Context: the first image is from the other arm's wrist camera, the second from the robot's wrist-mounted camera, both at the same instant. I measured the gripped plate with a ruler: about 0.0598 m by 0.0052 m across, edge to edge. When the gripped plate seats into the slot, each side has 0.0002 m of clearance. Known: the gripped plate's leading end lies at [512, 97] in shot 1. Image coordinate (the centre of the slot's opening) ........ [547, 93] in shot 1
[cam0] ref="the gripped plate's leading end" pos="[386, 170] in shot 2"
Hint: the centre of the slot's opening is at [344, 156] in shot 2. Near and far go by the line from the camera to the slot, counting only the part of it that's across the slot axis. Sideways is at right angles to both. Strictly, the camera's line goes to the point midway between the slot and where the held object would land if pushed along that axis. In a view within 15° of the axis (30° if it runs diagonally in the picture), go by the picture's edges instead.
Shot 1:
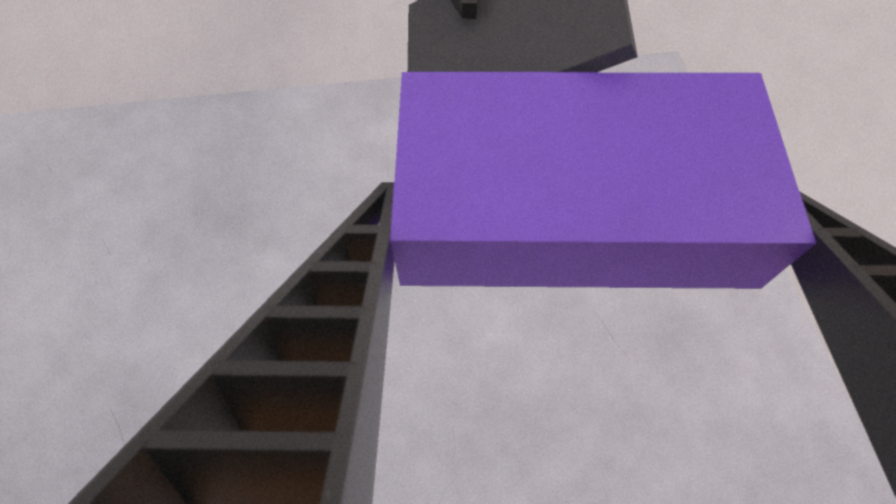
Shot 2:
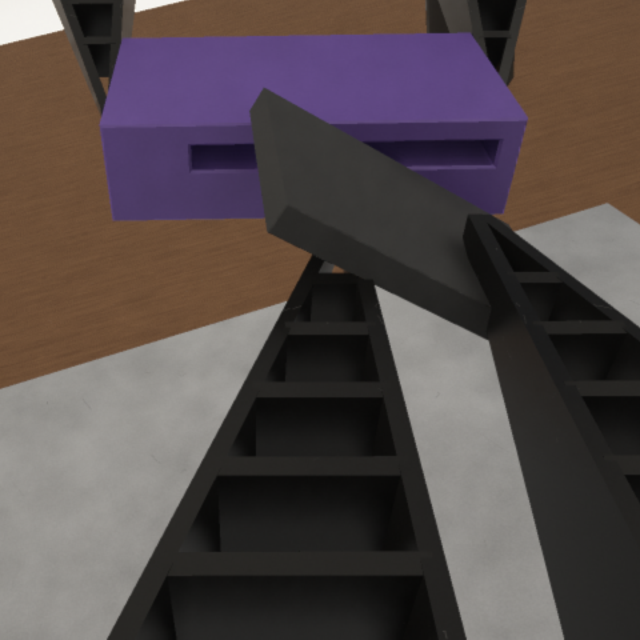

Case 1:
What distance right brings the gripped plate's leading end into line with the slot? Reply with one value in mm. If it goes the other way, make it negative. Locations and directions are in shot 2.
-7.0
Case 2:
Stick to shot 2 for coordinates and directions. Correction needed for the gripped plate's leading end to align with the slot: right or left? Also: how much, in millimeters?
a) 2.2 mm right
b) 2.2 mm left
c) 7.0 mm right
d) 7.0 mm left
d
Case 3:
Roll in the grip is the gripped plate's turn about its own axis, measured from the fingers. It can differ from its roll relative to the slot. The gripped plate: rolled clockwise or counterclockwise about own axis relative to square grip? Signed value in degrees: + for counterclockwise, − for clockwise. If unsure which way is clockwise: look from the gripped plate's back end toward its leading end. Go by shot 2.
-31
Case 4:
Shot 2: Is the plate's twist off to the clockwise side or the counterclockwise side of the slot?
clockwise
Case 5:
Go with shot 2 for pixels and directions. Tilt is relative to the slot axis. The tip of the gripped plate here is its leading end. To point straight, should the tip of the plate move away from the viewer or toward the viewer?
toward
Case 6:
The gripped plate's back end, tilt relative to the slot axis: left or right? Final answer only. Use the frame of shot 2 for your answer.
right
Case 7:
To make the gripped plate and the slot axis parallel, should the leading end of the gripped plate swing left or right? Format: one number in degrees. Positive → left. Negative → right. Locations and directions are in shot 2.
-3
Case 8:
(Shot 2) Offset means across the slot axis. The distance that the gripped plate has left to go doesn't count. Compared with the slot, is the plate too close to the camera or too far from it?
Too far
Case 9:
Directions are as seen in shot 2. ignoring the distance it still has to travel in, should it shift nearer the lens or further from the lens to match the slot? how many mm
nearer the lens, 5.2 mm
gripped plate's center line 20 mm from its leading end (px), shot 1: [507, 34]
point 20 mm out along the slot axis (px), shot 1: [542, 34]
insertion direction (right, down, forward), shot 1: [-0.01, 0.89, -0.46]
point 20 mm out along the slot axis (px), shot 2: [358, 212]
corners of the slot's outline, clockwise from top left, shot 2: [190, 146], [500, 141], [494, 166], [192, 171]
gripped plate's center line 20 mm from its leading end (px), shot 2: [409, 220]
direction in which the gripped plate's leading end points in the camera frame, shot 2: [-0.04, -0.58, 0.81]
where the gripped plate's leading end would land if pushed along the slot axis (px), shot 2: [385, 167]
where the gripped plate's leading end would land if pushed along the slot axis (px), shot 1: [512, 101]
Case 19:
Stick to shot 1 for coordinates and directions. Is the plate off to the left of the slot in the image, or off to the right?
It's off to the left.
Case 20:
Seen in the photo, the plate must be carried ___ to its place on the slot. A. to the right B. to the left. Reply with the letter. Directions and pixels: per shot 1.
A
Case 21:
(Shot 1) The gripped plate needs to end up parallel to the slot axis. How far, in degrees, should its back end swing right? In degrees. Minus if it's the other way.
+1
